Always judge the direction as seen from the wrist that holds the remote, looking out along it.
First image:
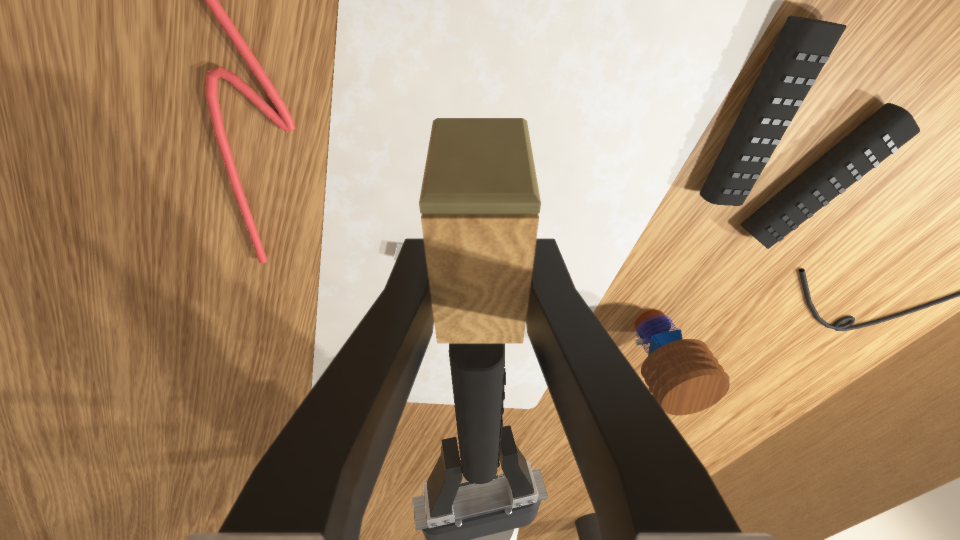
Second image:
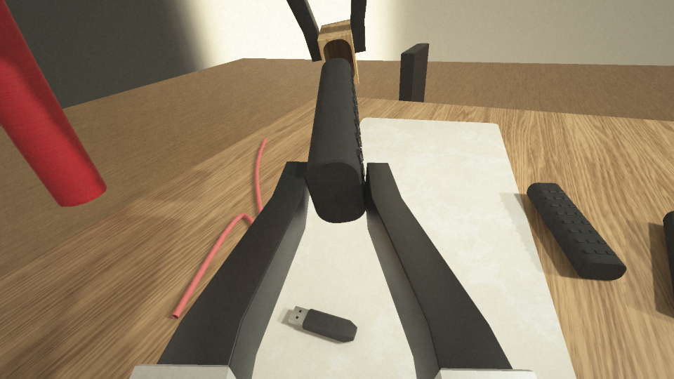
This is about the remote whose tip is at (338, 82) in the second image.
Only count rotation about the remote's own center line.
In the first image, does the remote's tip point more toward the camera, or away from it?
Toward
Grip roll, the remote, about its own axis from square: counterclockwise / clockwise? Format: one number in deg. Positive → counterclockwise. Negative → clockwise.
+11.9
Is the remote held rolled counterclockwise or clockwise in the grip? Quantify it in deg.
Counterclockwise, 11.9°
